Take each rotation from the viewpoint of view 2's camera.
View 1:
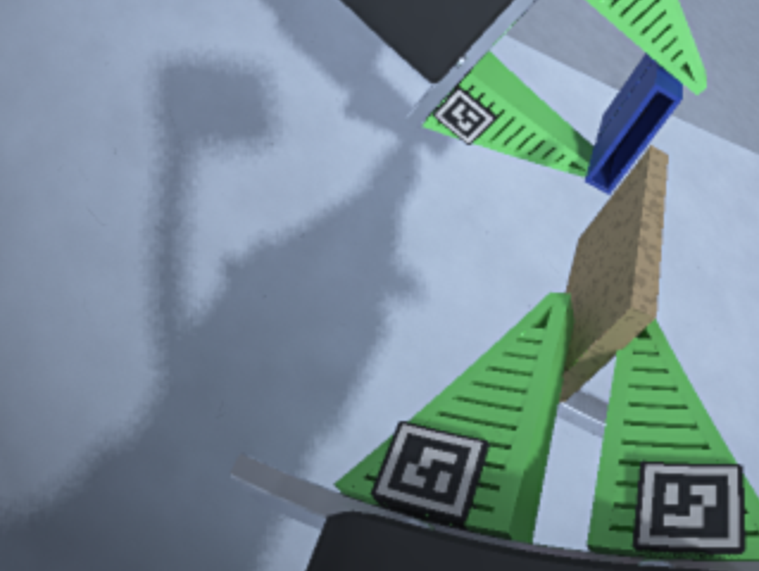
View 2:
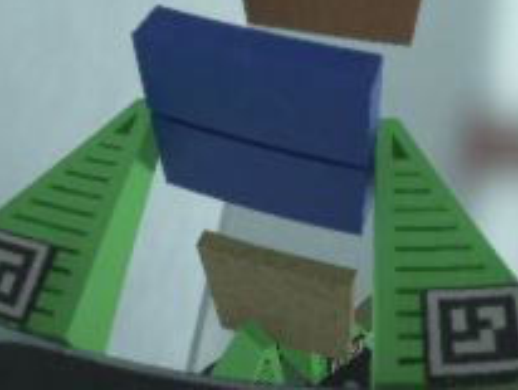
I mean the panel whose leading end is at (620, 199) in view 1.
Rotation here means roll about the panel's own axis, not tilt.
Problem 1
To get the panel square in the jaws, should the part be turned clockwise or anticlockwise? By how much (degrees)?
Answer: Clockwise, 31°
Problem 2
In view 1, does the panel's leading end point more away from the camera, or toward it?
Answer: Away
